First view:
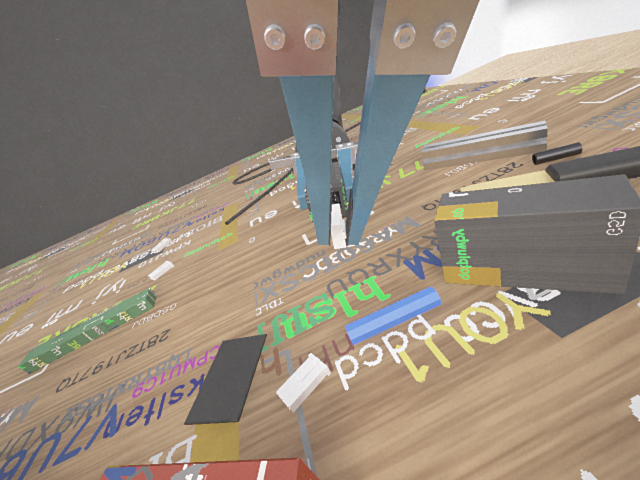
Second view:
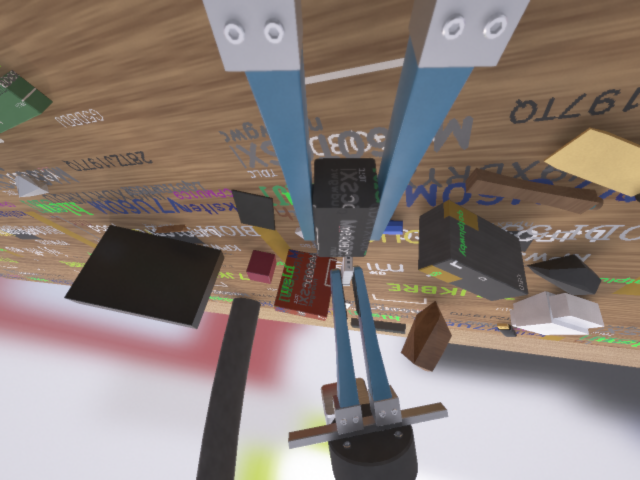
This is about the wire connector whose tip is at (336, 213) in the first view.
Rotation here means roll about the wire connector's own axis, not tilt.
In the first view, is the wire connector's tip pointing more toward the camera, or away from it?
Away
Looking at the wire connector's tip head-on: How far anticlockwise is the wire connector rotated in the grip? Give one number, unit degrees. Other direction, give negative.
-11
